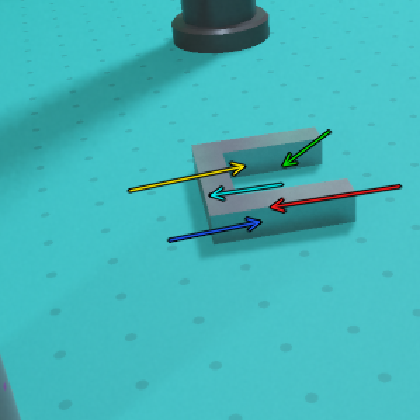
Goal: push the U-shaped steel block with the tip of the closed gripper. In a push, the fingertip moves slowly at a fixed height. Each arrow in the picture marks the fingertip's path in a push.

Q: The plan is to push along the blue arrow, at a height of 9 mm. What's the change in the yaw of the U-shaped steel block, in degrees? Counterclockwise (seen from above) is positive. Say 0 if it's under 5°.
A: 22
